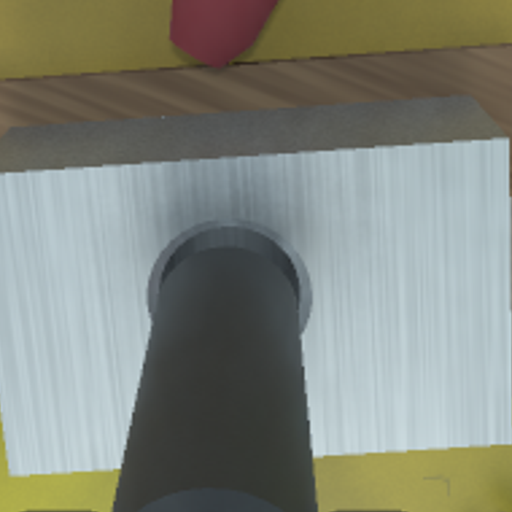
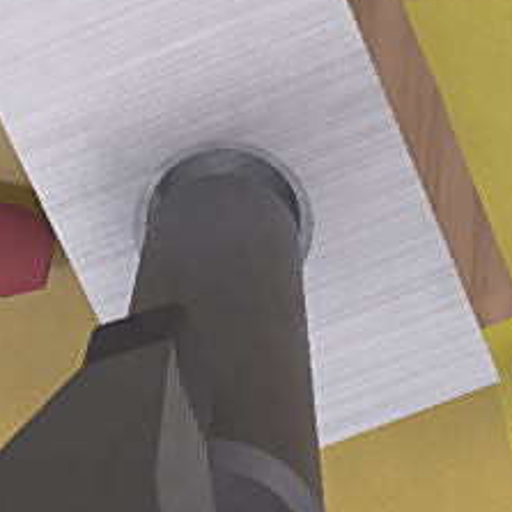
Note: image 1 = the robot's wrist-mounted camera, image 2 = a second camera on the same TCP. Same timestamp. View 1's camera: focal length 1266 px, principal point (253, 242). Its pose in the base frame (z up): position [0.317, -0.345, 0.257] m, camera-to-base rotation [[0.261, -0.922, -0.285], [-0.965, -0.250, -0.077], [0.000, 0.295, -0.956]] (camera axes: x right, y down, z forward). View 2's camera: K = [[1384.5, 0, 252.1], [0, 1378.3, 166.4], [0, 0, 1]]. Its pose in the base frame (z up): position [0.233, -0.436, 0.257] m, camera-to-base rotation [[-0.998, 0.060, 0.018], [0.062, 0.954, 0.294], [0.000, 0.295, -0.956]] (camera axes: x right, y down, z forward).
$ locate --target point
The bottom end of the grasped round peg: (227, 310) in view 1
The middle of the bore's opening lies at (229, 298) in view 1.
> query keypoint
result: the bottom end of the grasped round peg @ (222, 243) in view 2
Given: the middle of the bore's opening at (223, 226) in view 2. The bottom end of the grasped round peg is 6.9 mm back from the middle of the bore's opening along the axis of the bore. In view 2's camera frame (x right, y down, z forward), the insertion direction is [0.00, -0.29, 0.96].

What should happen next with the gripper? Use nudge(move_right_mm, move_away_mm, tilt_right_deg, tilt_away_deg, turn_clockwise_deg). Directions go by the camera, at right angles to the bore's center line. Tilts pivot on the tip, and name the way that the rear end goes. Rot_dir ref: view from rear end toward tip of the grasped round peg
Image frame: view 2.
nudge(0.0, -0.3, 0, 0, 0)
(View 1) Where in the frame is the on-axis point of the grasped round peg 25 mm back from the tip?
(223, 367)
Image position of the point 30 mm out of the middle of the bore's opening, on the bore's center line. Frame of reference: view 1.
(226, 363)
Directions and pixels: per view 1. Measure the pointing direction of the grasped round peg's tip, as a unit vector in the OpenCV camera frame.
[0.00, -0.29, 0.96]
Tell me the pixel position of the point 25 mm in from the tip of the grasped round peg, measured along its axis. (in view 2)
(218, 304)
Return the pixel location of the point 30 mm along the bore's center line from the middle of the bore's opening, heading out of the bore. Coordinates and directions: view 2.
(219, 297)
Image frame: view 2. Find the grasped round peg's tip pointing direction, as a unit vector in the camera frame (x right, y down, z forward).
[0.00, -0.29, 0.96]
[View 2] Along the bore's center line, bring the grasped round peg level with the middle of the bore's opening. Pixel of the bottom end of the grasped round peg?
(223, 228)
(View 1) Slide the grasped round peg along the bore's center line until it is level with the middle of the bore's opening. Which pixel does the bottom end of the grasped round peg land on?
(227, 297)
